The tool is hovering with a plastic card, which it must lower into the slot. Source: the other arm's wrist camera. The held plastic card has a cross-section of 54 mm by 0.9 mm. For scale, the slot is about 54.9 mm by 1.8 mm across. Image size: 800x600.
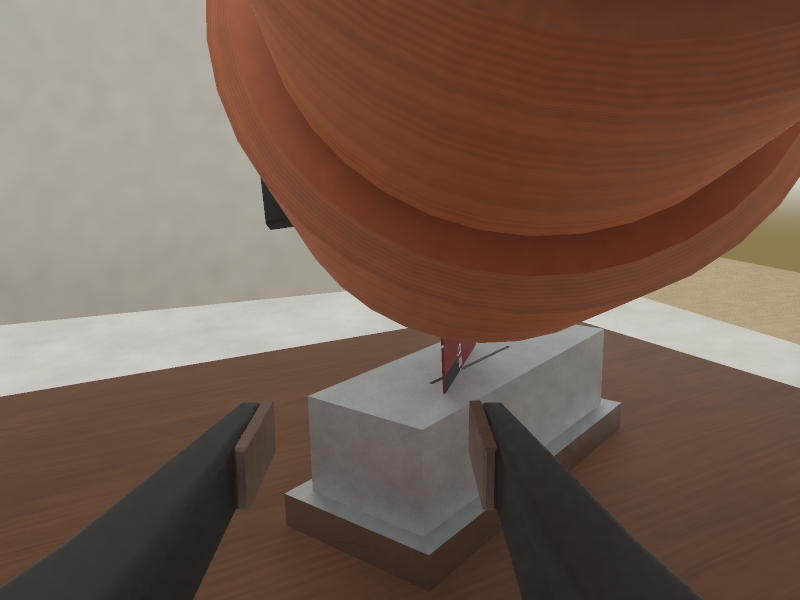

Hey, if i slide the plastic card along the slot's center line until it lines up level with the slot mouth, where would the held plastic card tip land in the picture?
[461, 369]
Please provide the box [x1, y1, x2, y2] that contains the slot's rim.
[429, 346, 510, 383]
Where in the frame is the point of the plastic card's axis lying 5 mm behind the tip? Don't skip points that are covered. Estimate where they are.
[460, 354]
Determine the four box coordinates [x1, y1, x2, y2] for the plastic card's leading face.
[444, 346, 475, 392]
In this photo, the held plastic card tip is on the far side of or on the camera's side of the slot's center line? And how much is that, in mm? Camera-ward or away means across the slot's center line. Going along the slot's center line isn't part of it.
7 mm to the camera's side
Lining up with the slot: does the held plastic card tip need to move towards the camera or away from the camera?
away
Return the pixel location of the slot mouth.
[472, 363]
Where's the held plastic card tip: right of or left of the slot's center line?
left
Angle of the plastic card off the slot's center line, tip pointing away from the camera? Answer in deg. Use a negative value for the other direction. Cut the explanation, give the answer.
1
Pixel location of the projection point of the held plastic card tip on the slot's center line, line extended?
[472, 361]
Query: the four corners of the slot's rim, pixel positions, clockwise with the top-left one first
[429, 382], [506, 346], [510, 346], [433, 383]
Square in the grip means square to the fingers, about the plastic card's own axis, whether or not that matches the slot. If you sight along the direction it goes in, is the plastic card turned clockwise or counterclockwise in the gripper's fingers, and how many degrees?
Clockwise, 19 degrees
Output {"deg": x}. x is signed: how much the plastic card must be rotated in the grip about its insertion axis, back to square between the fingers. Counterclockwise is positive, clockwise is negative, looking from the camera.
{"deg": 19}
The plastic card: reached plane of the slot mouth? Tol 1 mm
yes
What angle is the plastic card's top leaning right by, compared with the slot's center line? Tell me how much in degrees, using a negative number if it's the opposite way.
-2
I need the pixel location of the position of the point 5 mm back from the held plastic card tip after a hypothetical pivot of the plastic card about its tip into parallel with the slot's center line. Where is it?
[461, 354]
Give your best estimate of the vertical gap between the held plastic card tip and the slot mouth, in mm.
1
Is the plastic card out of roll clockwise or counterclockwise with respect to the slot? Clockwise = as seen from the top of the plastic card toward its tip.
counterclockwise
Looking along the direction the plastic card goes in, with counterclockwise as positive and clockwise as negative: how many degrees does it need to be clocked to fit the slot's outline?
-22°
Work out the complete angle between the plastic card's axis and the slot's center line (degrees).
2
